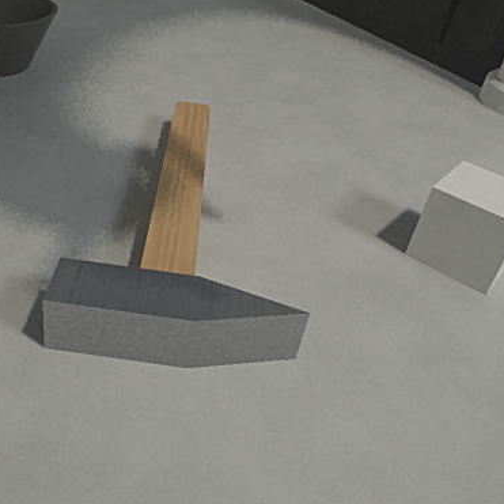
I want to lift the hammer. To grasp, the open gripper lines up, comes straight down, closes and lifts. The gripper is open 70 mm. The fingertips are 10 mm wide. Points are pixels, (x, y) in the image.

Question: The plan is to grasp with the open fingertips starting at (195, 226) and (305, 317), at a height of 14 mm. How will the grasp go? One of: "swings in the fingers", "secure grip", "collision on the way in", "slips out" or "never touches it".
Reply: collision on the way in
